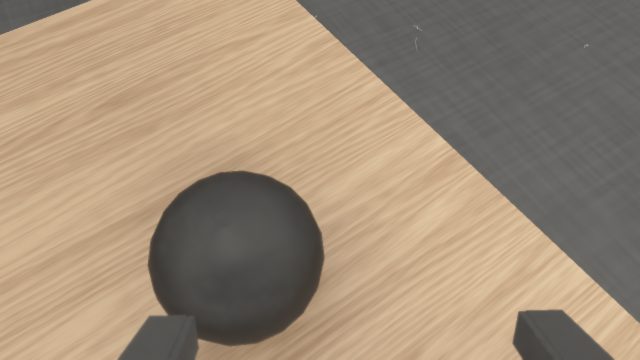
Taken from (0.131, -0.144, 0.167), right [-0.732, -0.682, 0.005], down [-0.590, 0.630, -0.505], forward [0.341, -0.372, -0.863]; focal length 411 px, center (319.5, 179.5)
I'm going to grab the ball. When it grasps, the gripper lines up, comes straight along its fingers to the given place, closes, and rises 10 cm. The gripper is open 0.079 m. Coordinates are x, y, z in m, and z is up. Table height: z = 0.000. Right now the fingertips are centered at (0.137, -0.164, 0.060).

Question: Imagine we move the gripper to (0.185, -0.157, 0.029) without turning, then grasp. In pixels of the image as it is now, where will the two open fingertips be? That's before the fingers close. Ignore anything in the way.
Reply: (115, 263) and (343, 260)

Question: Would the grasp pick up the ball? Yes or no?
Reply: Yes
